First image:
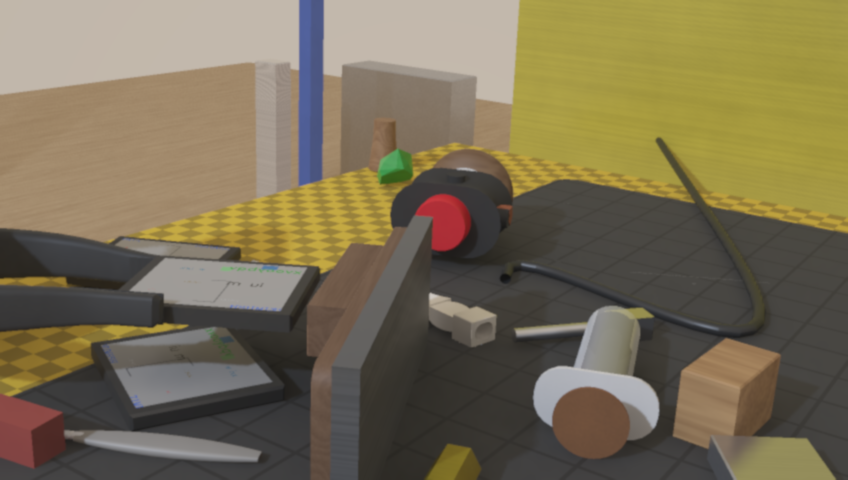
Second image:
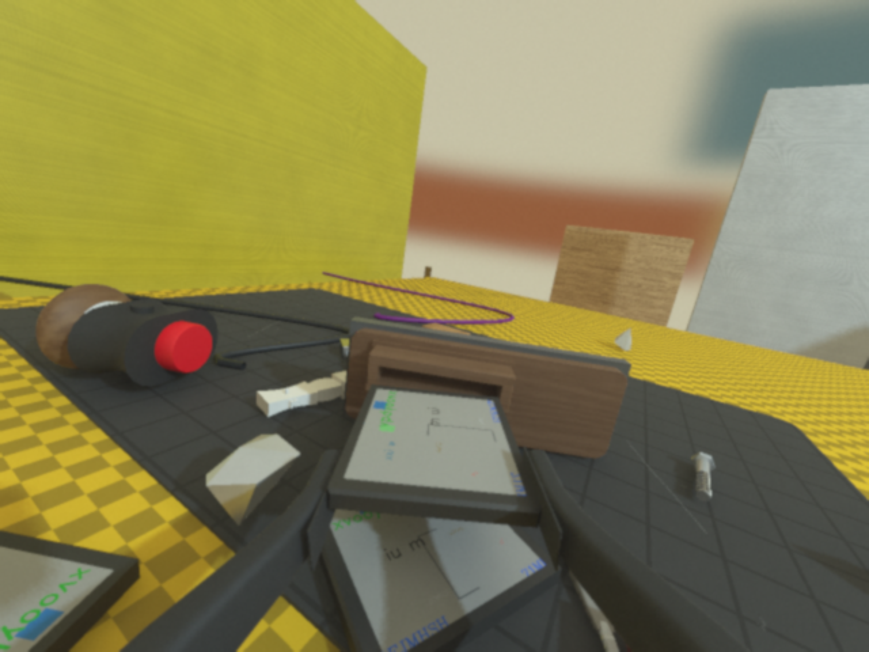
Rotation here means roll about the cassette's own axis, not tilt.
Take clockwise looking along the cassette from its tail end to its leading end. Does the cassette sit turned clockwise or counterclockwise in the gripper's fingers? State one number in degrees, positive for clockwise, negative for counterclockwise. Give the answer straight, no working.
6
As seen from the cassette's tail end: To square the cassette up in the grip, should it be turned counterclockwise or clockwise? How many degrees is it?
6 degrees counterclockwise
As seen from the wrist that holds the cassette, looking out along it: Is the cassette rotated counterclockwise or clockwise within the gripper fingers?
clockwise
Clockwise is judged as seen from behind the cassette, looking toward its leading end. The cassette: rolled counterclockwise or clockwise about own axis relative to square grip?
clockwise
